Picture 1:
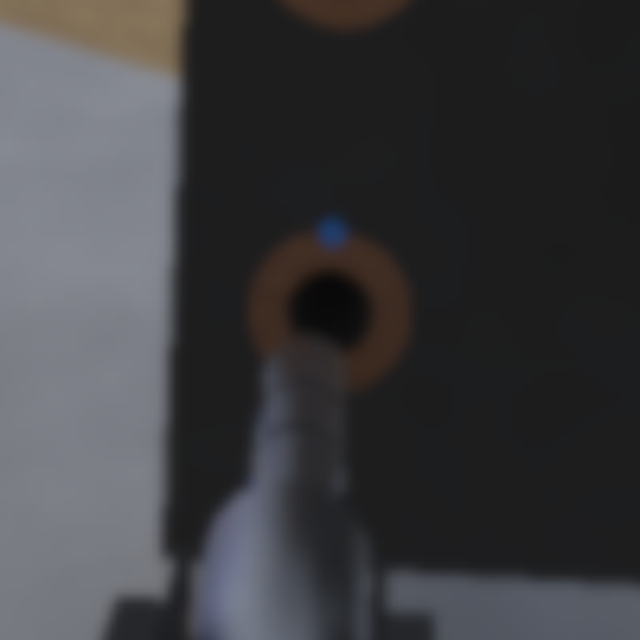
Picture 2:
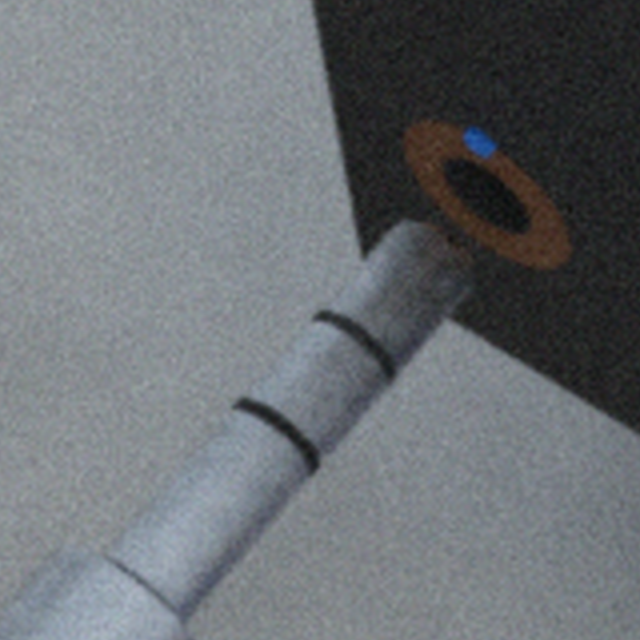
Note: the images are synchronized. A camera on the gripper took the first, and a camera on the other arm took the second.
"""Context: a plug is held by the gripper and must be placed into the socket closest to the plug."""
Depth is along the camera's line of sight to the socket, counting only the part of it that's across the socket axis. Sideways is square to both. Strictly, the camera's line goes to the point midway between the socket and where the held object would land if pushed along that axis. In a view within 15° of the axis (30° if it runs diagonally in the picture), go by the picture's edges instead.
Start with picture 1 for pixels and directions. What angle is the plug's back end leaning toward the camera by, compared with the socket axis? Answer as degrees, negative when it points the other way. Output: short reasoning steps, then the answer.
Tip at [307, 371]
30 mm back along its center line: [287, 562]
If it were straight, that would be at [278, 584]
The difference has a component of 22.5 px toward the camera
At about 15.18 px/mm, that's 22.5 / 15.18 = 1.5 mm
Its back end leans asin(1.5 / 30) = 3° that way, so its tip points away from the camera
So: +3
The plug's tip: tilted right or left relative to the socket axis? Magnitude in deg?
Left, 1 degree
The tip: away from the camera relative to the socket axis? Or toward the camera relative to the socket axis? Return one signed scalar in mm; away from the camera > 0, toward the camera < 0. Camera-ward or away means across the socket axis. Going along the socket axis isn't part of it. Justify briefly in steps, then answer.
Picture 1: tip at [307, 371], socket at [329, 311]
Picture 2: tip at [443, 247], socket at [486, 196]
Let g be the gap along the axis, d the offset away from picture 1's camera, and s the offset to the right in picture 1
s ≈ -1.1 mm
In picture 1 it looks 4.5 mm out along the axis: 0.41 g + 0.91 d + 0.01 s = 4.5
In picture 2 it looks 4.3 mm out along the axis: 0.91 g + 0.38 d - 0.13 s = 4.3
Solving: g = 3.1 mm, d = 3.6 mm
So: +3.6
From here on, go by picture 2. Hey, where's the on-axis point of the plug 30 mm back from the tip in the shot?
[128, 606]
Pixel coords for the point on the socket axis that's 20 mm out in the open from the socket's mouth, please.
[282, 430]
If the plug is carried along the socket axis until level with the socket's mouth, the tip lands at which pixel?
[471, 214]
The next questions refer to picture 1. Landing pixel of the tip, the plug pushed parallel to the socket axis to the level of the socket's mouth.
[309, 353]
